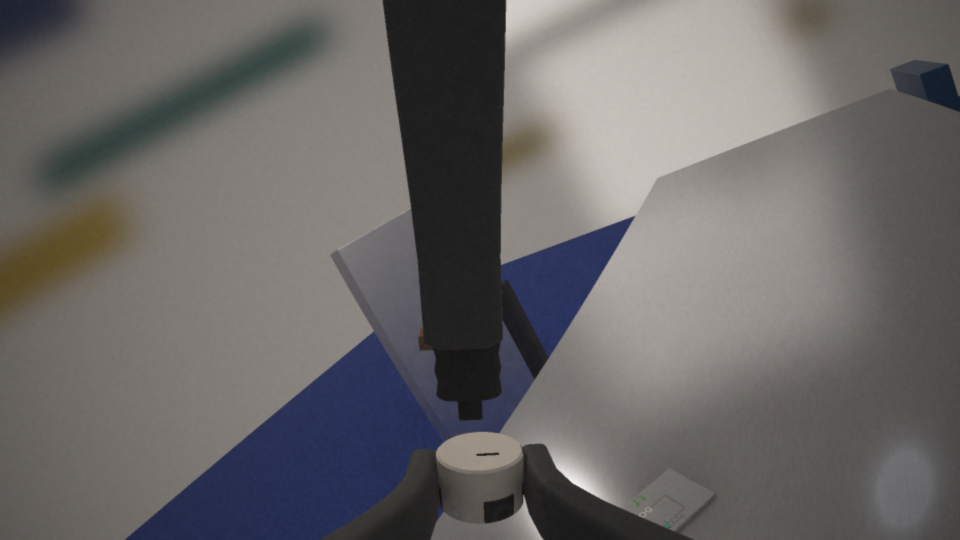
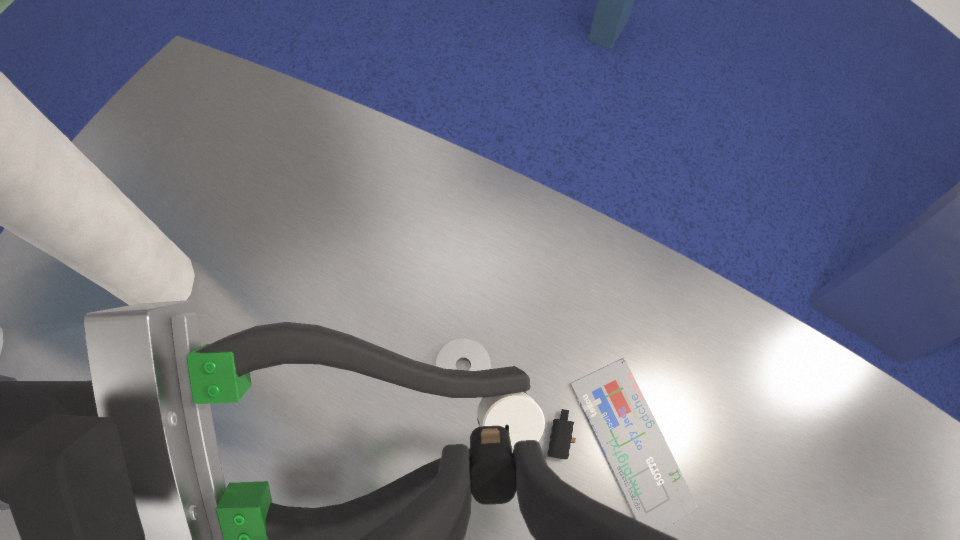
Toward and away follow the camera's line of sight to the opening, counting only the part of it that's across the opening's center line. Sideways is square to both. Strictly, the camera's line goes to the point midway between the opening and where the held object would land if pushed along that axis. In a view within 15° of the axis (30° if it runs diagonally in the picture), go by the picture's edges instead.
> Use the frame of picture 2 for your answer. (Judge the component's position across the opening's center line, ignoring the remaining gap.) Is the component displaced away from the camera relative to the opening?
No

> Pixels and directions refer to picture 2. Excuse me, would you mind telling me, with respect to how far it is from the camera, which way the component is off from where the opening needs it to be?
Too near the camera

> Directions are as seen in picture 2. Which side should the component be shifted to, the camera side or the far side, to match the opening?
The far side, 6.9 mm.

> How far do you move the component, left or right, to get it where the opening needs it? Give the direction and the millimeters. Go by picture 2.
6.4 mm right

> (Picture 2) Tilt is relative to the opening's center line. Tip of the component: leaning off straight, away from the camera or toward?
Away

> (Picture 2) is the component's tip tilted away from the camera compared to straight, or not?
yes

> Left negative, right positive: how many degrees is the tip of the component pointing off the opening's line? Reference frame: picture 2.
6°

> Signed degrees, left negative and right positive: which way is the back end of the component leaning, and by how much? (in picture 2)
-6°

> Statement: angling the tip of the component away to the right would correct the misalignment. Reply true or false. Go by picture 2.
false
